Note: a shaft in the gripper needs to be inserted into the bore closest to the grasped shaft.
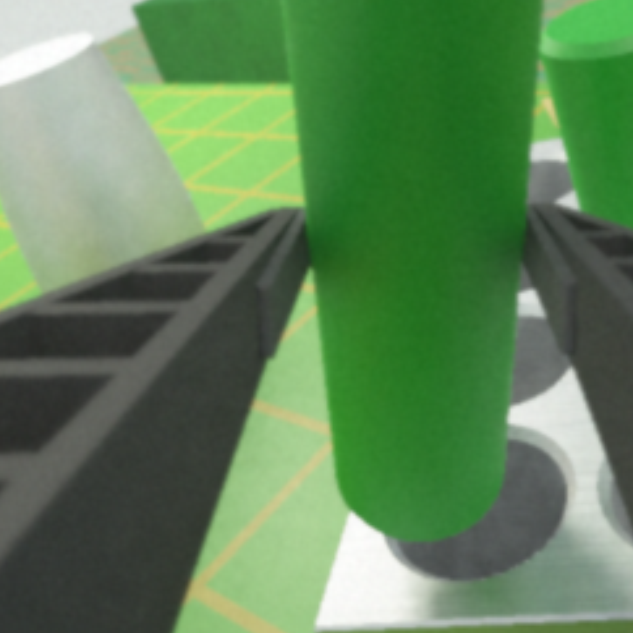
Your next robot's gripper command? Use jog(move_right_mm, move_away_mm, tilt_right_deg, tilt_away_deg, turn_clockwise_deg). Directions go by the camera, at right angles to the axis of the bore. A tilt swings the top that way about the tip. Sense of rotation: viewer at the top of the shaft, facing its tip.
jog(7.9, -2.8, -12, 17, 0)
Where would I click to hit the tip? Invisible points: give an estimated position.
(419, 468)
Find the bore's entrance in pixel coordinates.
(476, 495)
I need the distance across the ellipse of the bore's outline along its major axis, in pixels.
181
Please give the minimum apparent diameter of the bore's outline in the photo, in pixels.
132
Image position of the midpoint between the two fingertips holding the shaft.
(416, 232)
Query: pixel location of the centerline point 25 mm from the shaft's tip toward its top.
(418, 379)
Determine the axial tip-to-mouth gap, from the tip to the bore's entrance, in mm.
8.5
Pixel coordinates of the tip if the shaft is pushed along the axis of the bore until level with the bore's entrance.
(432, 501)
